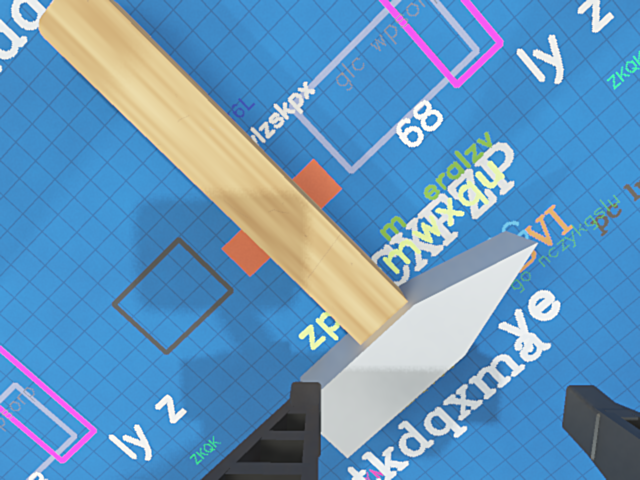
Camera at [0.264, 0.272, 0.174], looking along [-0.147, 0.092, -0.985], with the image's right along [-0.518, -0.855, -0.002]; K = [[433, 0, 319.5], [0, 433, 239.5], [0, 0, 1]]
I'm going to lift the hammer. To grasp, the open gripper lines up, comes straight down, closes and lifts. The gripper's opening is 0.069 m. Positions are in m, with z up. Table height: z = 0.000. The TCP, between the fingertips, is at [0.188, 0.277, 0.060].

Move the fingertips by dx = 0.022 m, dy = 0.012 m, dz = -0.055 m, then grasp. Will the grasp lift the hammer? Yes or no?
No

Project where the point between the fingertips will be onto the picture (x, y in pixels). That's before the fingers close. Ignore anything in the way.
[353, 301]

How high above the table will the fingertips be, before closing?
0.005 m

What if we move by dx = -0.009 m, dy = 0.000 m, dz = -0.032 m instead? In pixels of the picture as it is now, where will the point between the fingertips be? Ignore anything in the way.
[429, 376]
